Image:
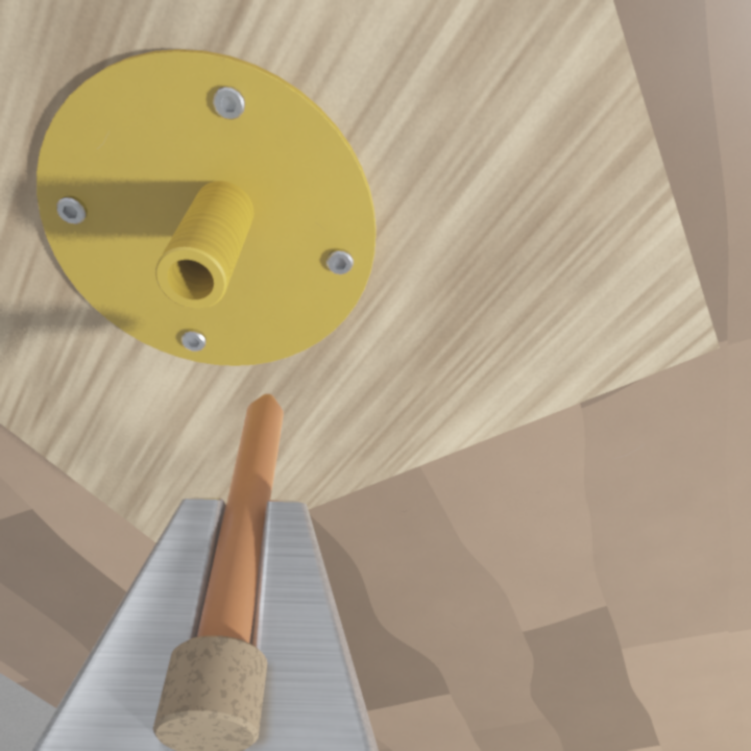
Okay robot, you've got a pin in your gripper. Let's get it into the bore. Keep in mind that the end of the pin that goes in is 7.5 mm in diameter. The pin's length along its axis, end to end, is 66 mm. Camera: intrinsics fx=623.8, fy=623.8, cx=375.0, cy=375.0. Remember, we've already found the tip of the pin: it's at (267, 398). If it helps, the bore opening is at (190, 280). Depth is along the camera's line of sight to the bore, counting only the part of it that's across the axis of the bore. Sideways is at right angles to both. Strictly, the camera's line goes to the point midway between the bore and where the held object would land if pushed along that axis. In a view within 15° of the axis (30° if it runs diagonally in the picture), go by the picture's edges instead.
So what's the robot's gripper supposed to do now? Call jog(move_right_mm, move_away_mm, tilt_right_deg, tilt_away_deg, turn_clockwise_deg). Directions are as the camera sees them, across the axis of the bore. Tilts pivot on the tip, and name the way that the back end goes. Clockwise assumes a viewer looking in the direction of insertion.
jog(-21.0, -22.0, -1, 0, 0)
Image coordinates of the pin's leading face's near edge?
(269, 393)
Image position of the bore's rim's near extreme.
(195, 260)
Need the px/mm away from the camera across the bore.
4.6
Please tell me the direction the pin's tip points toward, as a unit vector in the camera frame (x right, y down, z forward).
[-0.01, -0.63, 0.77]
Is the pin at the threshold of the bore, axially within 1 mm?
Yes
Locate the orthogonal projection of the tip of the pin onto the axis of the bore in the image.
(190, 280)
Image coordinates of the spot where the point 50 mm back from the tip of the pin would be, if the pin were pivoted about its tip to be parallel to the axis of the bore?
(219, 617)
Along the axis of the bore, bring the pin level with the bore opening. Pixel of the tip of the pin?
(267, 397)
